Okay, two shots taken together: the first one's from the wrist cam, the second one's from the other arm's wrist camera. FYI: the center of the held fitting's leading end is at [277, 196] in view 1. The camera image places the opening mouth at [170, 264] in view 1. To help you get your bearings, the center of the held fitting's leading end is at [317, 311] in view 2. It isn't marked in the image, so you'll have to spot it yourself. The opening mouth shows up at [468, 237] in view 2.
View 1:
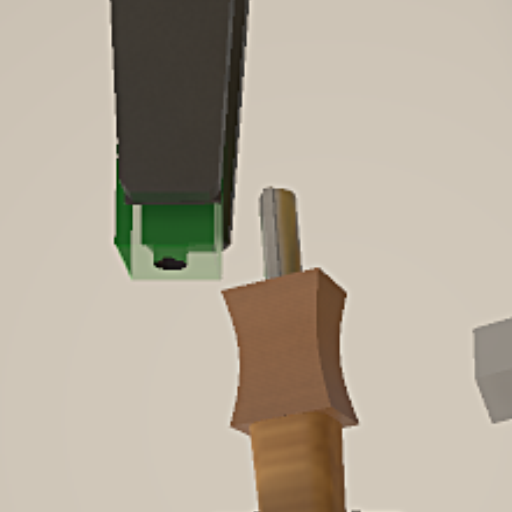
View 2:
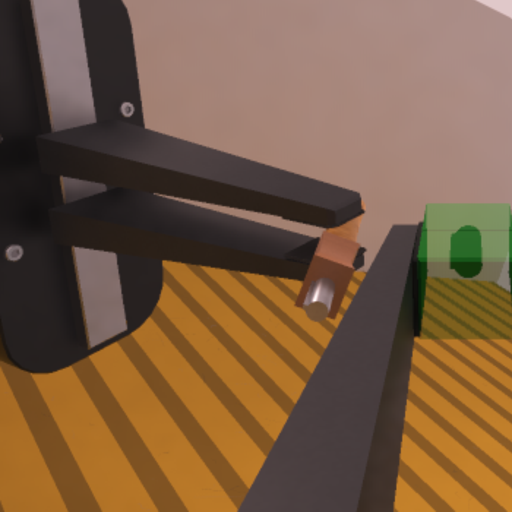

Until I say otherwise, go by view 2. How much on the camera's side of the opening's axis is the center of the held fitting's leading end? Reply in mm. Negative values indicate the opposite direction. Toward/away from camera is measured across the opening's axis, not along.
-21.7

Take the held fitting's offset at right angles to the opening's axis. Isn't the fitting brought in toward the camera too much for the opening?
No

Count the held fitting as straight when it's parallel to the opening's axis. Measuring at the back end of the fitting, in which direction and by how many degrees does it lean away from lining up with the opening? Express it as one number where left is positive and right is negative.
+3°

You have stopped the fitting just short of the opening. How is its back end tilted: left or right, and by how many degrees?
Left, 3°

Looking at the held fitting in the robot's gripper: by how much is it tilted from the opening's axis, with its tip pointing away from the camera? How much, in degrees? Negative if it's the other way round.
-5

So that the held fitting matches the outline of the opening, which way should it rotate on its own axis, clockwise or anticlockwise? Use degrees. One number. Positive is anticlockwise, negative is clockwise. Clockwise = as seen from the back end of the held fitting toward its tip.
-23
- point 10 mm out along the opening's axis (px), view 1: [169, 334]
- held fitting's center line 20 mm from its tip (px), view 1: [290, 362]
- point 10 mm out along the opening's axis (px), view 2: [468, 217]
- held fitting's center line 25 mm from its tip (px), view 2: [331, 264]
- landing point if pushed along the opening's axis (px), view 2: [315, 315]
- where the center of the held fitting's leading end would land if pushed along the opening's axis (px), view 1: [277, 183]

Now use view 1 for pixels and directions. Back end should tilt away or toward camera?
away

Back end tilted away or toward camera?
toward
